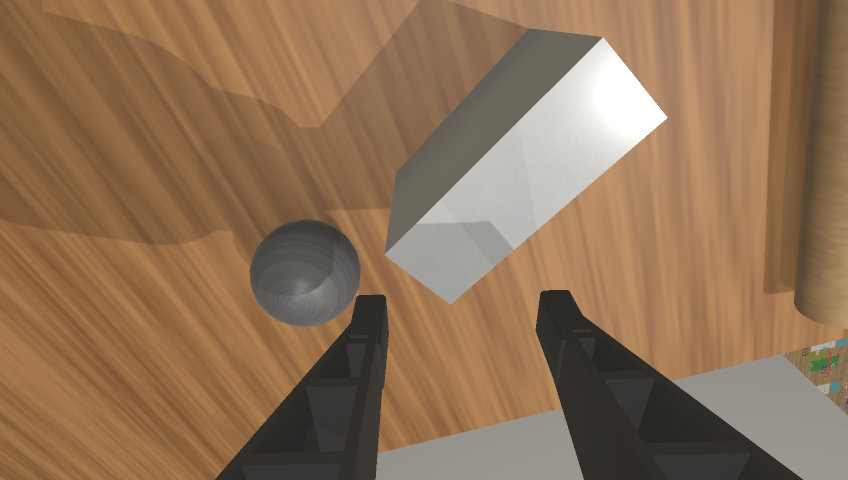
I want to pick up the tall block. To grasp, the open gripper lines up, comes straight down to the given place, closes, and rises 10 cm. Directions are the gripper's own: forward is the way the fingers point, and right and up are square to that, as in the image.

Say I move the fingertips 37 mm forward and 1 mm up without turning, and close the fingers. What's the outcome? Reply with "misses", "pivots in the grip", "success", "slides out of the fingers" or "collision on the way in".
slides out of the fingers

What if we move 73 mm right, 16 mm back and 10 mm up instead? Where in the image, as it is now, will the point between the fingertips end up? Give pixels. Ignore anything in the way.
[787, 314]

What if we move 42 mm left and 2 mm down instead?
[312, 323]
